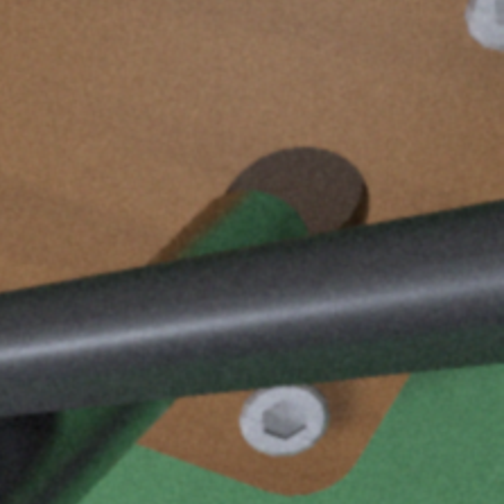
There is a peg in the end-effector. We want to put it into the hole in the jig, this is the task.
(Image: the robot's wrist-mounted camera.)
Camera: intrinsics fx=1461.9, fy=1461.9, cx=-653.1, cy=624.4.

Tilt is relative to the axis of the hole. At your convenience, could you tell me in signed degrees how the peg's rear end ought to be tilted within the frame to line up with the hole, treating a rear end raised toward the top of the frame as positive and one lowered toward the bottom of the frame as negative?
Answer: +24°
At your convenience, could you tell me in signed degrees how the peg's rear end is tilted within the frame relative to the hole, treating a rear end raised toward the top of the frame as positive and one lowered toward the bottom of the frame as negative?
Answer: -24°
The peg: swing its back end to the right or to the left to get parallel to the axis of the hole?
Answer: Right
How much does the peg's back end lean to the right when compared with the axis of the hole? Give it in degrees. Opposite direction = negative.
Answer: -19
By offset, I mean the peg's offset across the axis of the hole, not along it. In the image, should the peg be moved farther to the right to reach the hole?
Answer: Yes
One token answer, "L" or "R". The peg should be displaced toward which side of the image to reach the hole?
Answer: R
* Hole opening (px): (291, 213)
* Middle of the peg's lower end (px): (249, 240)
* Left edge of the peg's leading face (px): (193, 227)
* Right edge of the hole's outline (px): (368, 217)
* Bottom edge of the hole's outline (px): (276, 278)
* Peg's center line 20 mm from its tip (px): (75, 416)
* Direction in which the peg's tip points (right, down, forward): [0.72, -0.59, 0.37]
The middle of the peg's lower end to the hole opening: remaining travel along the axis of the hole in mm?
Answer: Unclear when looking along the axis: about 5 to 19 mm. A side view would settle it.
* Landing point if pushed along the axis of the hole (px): (257, 214)
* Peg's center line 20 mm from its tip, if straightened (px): (236, 287)
